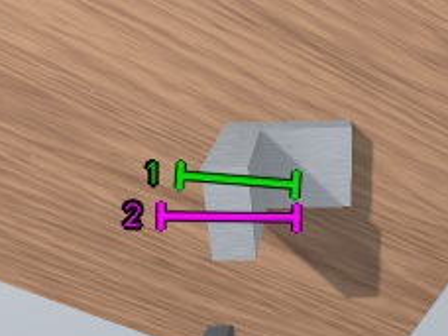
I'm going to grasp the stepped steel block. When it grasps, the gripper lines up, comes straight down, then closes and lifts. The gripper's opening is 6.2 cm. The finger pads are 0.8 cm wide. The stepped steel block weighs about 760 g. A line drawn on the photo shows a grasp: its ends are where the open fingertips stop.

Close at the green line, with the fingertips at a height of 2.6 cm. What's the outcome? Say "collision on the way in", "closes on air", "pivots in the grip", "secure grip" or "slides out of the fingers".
secure grip
